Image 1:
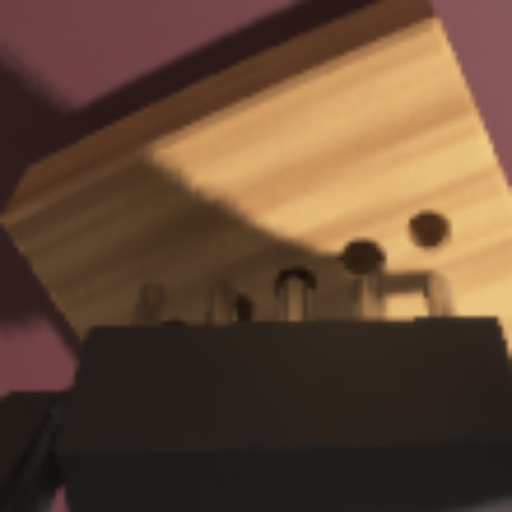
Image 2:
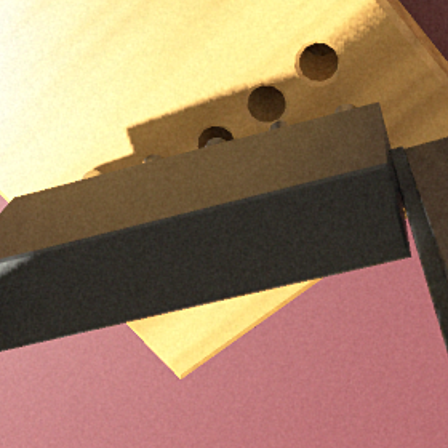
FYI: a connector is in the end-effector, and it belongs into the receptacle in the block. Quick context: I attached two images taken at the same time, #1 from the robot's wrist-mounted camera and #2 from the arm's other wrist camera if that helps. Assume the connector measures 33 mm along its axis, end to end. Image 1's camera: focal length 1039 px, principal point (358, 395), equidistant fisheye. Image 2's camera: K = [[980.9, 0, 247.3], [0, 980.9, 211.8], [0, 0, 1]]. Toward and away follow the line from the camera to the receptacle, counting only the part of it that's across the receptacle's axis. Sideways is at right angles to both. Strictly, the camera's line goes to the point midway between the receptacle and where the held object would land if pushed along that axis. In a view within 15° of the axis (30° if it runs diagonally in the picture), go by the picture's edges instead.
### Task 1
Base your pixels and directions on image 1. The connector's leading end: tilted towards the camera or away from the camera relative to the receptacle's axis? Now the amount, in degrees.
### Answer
towards, 0.5°

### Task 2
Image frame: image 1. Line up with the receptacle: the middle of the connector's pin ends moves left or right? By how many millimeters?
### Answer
right, 0.3 mm

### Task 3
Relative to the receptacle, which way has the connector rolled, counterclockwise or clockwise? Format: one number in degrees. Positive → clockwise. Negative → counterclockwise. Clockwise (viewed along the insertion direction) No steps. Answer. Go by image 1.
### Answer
24.0

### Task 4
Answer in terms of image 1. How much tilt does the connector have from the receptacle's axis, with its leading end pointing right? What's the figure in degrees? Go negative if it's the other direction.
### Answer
0.3
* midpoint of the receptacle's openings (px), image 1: (296, 286)
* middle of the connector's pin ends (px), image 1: (294, 289)
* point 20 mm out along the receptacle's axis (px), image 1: (297, 388)
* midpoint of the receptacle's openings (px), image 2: (216, 145)
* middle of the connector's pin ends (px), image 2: (217, 150)
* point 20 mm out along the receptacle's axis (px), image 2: (192, 207)
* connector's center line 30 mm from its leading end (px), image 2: (179, 251)
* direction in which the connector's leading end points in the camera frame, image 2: [0.09, -0.37, 0.92]
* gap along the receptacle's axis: 1.2 mm
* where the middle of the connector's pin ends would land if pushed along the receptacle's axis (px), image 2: (218, 146)
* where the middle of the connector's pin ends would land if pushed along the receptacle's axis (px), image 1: (294, 284)
